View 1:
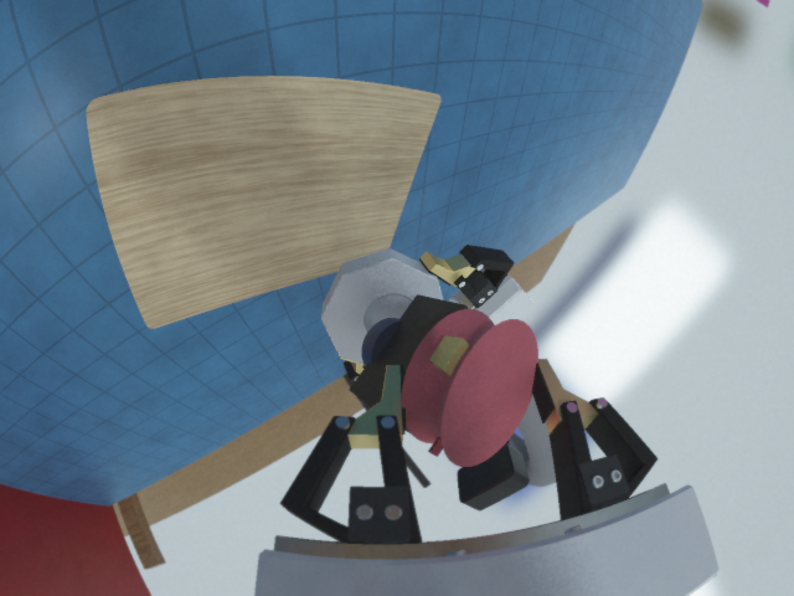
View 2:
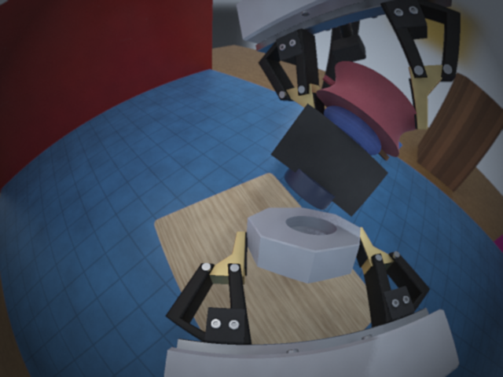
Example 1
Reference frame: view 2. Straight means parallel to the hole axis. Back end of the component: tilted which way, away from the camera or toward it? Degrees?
Toward the camera, 3°
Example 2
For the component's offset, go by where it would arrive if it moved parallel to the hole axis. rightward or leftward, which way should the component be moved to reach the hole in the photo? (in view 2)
rightward
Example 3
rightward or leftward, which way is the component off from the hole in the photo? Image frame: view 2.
leftward
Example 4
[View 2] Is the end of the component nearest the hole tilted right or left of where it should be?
left
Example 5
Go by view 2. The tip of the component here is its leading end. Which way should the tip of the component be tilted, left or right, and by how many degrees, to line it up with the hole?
Right, 32 degrees
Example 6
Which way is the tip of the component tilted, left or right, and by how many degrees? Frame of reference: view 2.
Left, 32 degrees
